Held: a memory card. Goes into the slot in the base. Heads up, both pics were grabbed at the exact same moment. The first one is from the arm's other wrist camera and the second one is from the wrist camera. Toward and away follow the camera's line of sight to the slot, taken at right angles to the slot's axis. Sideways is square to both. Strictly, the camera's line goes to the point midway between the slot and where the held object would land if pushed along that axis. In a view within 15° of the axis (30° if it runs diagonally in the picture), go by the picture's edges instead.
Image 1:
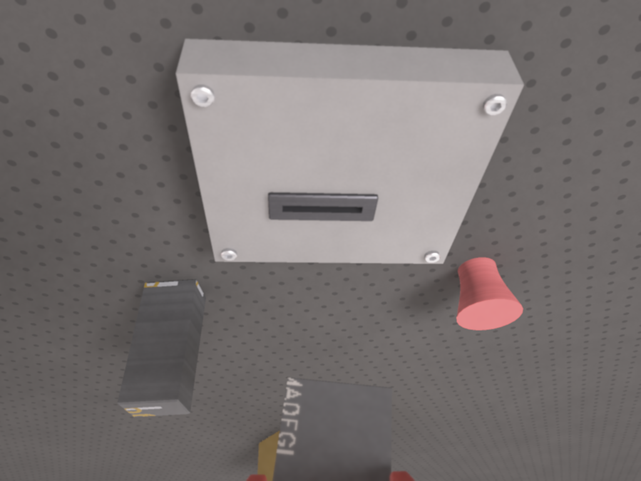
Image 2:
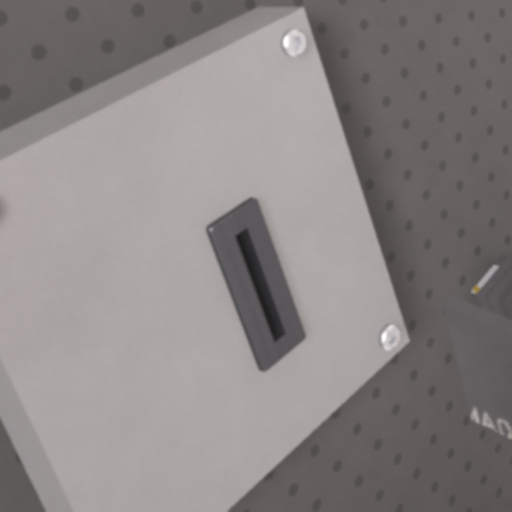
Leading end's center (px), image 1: [339, 383]
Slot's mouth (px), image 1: [322, 209]
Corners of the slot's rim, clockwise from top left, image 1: [282, 205], [363, 206], [361, 213], [282, 211]
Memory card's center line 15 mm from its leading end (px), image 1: [334, 452]
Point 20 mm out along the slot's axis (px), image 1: [324, 262]
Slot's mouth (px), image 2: [261, 286]
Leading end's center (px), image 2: [461, 359]
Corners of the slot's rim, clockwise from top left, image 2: [234, 235], [247, 227], [286, 333], [274, 343]
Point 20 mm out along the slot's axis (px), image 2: [328, 306]
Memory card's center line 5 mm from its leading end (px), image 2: [486, 370]
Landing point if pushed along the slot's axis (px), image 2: [241, 289]
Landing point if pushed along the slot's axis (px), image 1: [330, 200]

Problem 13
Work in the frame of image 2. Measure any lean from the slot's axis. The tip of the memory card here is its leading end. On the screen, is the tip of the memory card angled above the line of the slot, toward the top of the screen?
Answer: Yes

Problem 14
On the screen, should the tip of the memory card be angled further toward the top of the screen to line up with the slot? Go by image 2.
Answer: No

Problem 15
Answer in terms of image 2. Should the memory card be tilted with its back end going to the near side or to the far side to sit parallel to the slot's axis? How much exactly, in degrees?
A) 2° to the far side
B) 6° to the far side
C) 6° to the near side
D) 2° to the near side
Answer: C

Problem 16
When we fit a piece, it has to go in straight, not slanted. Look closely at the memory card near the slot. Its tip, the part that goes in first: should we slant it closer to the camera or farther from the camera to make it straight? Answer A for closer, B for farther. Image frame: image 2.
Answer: B

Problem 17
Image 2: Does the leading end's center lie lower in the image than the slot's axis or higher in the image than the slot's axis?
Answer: Lower

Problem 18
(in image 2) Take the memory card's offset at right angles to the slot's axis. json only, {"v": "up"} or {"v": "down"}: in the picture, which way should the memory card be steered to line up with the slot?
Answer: {"v": "up"}

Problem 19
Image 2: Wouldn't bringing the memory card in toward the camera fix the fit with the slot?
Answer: No

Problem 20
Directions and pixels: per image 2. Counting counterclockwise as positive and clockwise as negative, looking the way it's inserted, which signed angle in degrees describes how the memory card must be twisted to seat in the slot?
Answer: -3°

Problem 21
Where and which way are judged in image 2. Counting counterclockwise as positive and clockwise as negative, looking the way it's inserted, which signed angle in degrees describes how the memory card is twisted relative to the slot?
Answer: 3°

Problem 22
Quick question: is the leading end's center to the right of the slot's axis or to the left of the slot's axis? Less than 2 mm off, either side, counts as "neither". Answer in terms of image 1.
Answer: Right

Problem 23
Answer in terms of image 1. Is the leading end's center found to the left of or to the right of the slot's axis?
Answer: Right
